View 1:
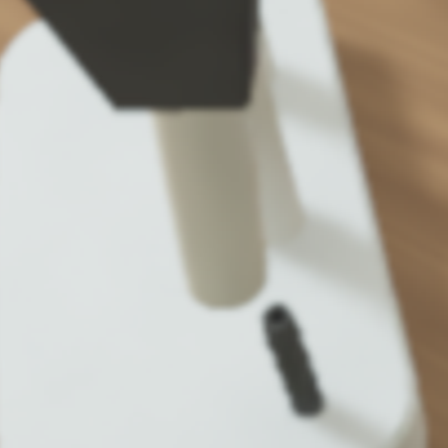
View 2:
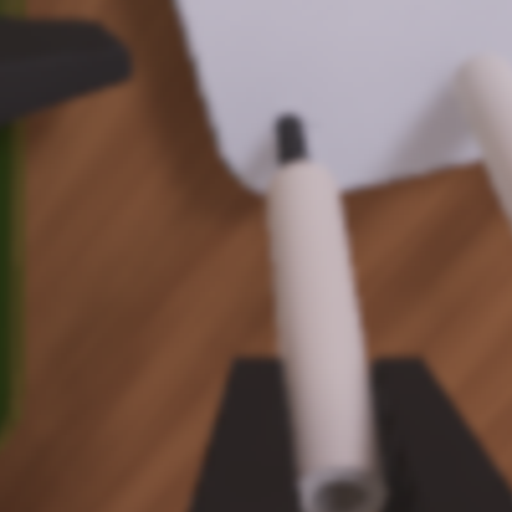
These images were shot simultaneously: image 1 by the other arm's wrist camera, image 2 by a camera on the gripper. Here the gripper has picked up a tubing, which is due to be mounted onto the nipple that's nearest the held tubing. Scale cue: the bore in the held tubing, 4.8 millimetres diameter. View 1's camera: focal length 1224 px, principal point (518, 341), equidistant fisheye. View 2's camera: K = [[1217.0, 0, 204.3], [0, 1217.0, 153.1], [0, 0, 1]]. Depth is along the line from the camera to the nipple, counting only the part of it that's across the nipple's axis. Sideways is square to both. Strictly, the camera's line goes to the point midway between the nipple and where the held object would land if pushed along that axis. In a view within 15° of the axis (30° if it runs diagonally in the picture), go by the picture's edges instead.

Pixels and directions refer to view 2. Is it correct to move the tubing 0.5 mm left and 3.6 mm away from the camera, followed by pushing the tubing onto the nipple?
No. Tilt the tubing's tail end 7° toward the camera, pivoting on its leading end. Then make that move, and push it straight on.
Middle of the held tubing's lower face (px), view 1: (226, 277)
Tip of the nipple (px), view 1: (276, 315)
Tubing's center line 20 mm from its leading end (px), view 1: (204, 141)
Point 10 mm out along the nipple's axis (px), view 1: (255, 257)
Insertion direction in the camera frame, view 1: [0.04, 0.54, 0.84]
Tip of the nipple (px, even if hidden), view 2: (297, 187)
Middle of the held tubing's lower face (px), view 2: (301, 189)
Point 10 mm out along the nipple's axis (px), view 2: (303, 227)
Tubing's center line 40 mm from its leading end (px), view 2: (331, 438)
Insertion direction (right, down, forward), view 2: [0.00, -0.46, 0.89]
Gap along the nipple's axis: 7.0 mm
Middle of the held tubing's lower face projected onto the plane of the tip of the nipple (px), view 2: (297, 162)
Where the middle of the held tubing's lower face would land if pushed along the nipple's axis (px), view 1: (242, 317)
